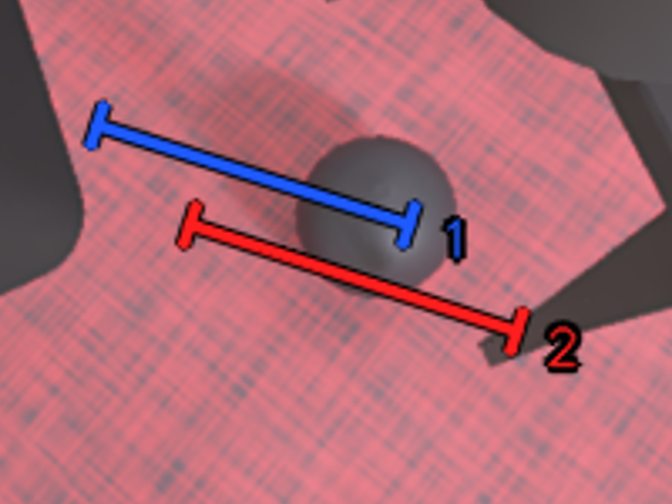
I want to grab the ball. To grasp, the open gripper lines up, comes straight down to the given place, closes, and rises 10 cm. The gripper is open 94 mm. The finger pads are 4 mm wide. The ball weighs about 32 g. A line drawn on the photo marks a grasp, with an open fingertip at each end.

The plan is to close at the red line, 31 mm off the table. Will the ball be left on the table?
Yes
